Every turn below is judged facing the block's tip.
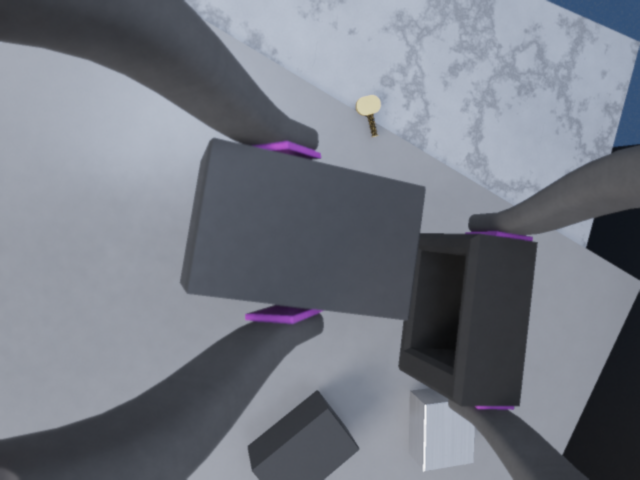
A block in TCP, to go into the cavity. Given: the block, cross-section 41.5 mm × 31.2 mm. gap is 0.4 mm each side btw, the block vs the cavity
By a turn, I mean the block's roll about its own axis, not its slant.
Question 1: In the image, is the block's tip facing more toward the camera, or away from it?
away
